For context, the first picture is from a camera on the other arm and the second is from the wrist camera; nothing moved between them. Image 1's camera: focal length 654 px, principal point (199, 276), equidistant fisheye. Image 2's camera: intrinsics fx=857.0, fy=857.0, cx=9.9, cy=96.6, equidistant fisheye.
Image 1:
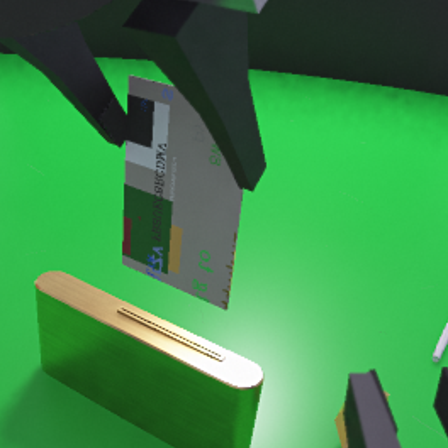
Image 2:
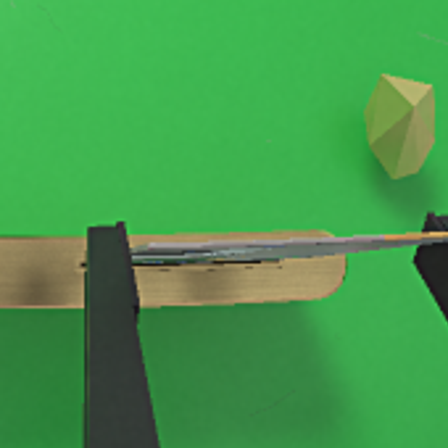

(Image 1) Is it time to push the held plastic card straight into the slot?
Yes. It's lined up and straight, so guide it straight in.
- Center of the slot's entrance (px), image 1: (169, 331)
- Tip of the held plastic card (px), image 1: (172, 286)
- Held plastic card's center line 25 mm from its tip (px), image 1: (176, 235)
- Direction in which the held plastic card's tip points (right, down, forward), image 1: [-0.08, 0.83, 0.55]
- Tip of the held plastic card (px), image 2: (202, 259)
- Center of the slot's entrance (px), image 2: (182, 263)
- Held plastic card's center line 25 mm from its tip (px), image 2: (228, 256)
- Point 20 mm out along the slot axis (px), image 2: (198, 260)
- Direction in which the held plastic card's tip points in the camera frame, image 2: [0.00, 0.21, 0.98]
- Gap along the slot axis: 24.4 mm
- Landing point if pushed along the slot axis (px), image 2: (182, 262)
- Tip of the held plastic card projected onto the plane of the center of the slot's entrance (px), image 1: (169, 331)
